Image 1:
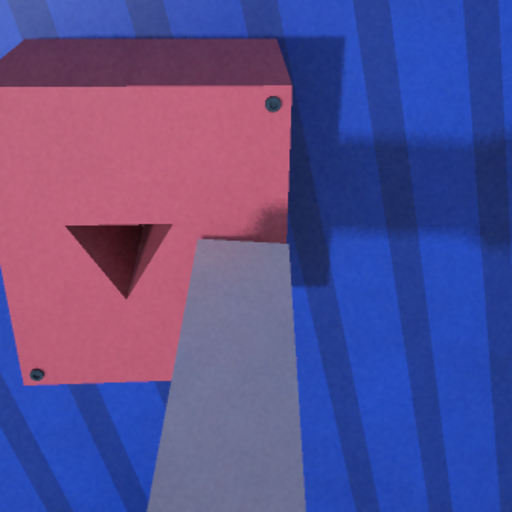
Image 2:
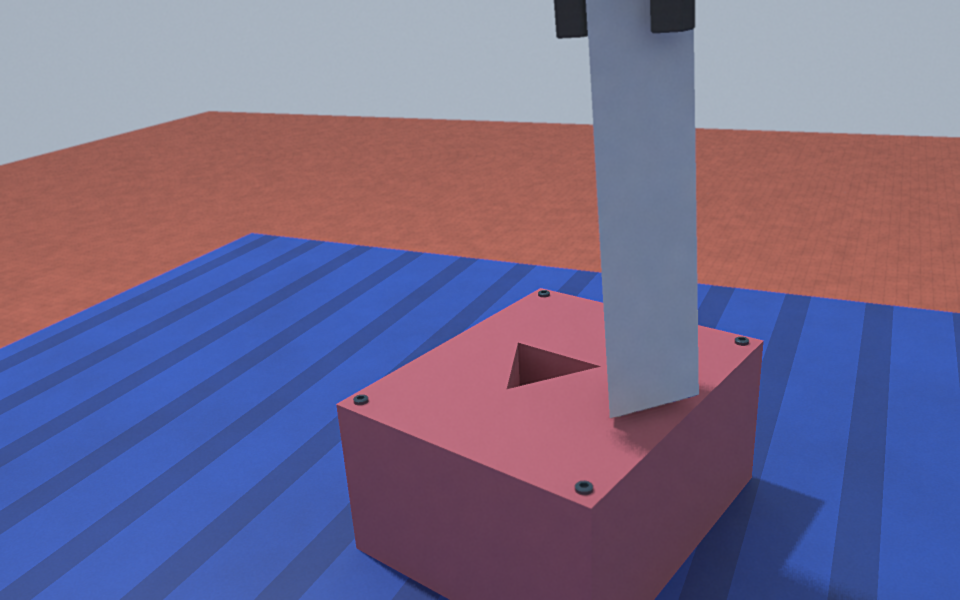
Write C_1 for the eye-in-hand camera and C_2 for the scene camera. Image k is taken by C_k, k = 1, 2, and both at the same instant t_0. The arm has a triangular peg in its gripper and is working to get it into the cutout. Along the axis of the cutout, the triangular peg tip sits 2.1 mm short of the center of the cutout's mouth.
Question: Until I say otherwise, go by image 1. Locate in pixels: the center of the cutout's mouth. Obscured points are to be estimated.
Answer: [121, 250]
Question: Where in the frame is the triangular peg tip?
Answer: [242, 261]
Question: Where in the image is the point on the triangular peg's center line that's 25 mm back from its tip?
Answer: [239, 312]
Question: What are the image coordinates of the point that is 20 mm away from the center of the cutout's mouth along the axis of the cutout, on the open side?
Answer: [111, 289]
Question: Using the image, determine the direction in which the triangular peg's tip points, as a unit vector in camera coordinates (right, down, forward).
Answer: [0.00, -0.41, 0.91]
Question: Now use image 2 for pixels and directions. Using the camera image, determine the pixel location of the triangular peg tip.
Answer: [640, 396]
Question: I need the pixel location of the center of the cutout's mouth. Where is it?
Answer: [541, 365]
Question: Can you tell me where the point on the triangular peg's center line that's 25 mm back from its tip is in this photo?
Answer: [637, 319]
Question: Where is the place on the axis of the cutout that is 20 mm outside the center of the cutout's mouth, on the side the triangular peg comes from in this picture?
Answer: [540, 310]
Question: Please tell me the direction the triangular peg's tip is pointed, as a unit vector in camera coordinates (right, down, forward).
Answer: [0.11, 0.93, 0.35]
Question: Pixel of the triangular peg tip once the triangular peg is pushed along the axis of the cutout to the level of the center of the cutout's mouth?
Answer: [640, 402]
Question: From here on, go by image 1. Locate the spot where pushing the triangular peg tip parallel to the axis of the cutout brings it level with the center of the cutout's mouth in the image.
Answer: [241, 258]
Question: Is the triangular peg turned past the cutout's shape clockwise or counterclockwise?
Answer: clockwise
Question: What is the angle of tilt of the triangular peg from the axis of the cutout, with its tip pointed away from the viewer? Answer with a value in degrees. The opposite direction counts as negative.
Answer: -1
